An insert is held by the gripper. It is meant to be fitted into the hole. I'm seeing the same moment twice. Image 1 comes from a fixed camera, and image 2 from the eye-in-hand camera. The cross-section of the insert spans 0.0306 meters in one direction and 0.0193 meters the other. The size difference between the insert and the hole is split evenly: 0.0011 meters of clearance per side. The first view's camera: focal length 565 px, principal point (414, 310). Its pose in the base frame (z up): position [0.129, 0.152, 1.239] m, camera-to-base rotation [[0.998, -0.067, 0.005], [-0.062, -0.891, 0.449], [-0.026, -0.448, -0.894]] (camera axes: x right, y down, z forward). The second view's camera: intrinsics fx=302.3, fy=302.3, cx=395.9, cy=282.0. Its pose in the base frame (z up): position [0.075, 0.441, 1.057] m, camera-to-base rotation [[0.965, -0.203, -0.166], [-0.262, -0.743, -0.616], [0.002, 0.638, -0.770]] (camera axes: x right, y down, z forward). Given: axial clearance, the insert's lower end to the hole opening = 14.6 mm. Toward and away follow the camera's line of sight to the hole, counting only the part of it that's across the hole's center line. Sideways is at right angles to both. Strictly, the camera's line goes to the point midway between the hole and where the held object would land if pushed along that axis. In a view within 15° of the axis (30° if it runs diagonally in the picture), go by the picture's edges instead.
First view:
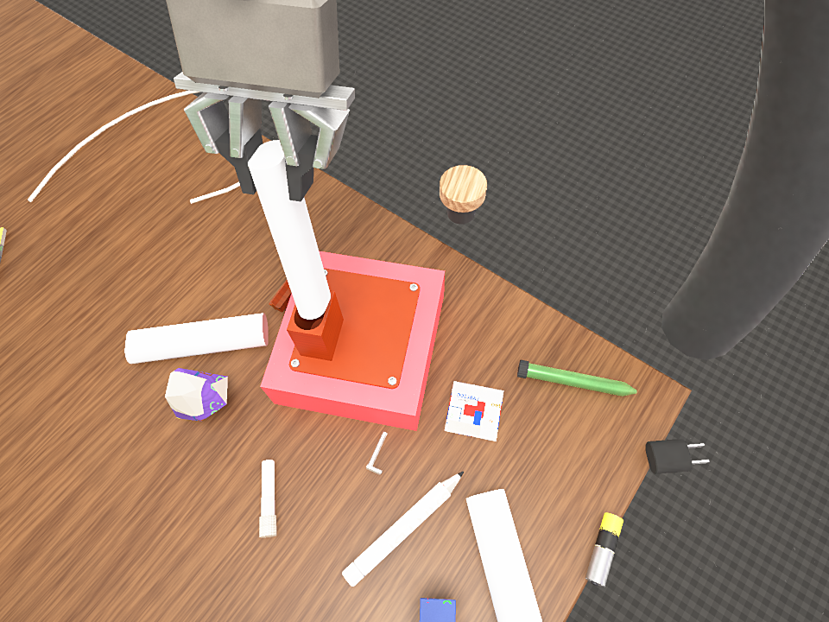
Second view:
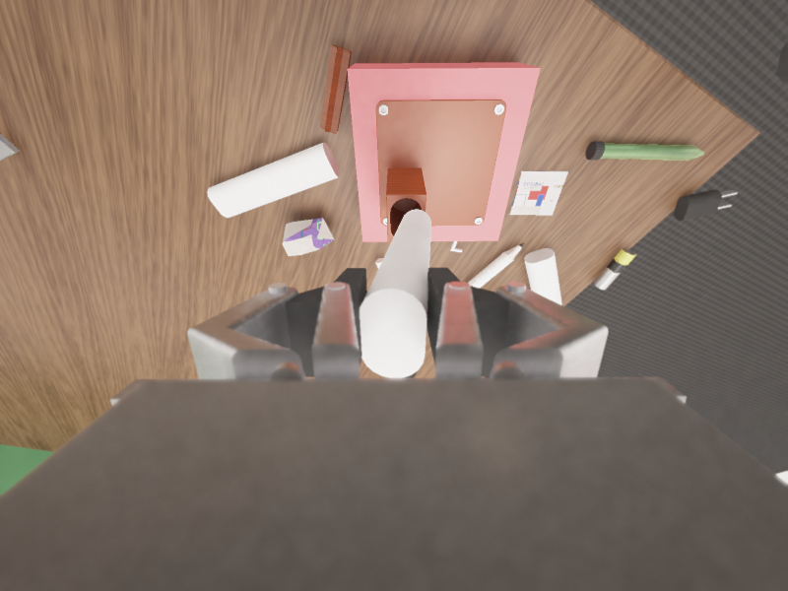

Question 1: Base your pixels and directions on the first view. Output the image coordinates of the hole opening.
(310, 309)
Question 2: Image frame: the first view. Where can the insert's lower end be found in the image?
(314, 303)
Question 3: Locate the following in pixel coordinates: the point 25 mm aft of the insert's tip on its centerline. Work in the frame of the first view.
(307, 277)
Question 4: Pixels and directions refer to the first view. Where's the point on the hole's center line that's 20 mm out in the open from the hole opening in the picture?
(305, 297)
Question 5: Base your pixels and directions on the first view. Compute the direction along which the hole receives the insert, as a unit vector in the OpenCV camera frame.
[0.03, 0.45, 0.89]
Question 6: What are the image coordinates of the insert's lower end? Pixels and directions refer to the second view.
(416, 233)
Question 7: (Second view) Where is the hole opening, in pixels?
(406, 220)
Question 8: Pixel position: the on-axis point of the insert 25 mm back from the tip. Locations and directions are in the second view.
(413, 244)
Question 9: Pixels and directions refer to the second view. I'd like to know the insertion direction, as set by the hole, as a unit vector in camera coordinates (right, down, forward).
[0.00, -0.64, 0.77]
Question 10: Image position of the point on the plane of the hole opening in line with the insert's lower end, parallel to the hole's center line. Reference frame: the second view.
(414, 222)
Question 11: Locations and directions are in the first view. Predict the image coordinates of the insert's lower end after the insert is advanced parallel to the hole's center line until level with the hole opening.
(318, 312)
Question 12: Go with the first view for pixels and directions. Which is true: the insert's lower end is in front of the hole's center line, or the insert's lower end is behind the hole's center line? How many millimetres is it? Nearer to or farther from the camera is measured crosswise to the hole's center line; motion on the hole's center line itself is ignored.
4.5 mm in front
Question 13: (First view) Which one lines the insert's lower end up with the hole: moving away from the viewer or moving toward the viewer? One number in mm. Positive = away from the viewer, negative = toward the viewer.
+4.5
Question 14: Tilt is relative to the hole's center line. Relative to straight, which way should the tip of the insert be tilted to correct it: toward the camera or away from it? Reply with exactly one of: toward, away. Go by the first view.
away
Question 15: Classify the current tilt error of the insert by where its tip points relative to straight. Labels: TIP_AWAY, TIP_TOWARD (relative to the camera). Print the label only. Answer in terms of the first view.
TIP_TOWARD
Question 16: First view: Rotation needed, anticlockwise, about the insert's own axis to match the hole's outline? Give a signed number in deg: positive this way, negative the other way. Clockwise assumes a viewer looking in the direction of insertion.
0.0
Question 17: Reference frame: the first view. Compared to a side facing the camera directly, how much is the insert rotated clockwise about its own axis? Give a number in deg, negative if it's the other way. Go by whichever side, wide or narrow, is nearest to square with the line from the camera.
+31.0
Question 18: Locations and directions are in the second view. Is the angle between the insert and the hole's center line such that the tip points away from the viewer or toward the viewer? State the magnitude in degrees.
16.4° away
